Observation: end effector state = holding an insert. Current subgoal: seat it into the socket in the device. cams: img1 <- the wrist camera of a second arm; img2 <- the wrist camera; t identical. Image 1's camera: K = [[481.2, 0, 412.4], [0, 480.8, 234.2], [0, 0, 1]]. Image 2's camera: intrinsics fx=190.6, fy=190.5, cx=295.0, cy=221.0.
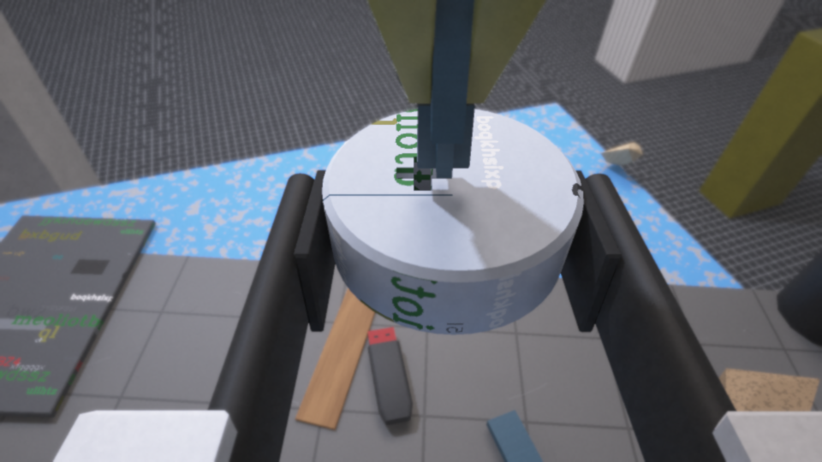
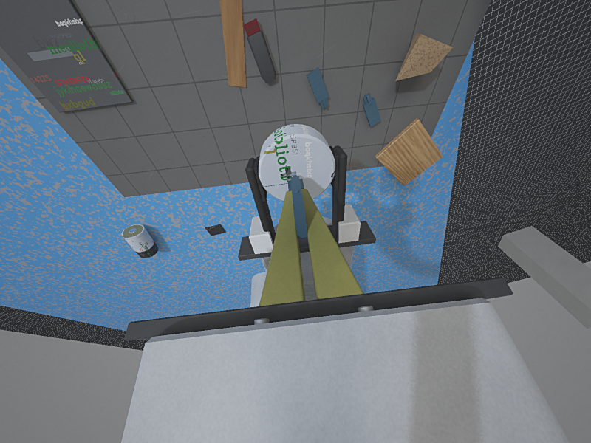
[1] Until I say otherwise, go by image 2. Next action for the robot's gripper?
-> Tilt the insert's tail end 5.4° away from the camera, pivoting on its leading end. Shift the insert 3 mm left and 3 mm toward the camera. Then guide it straight in.
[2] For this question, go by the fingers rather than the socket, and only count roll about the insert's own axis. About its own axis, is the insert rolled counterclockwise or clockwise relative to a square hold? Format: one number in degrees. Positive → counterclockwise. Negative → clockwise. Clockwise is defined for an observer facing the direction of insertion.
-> 0.0
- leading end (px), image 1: (443, 164)
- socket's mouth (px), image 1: (422, 173)
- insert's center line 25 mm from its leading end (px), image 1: (450, 8)
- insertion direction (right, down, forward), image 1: [0.00, 0.68, 0.73]
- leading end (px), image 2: (295, 181)
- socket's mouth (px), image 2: (288, 174)
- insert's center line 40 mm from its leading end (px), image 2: (301, 225)
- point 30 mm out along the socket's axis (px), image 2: (292, 207)
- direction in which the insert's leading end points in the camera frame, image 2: [-0.06, -0.64, 0.77]
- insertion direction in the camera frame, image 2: [-0.08, -0.71, 0.70]
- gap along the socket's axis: 4 mm
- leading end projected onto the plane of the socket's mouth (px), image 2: (294, 177)
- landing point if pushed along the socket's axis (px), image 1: (441, 182)
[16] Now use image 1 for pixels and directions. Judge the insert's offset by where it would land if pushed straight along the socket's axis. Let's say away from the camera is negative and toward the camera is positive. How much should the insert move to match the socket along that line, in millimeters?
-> -2 mm
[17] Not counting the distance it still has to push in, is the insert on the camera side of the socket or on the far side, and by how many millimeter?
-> On the camera side, 2 mm.
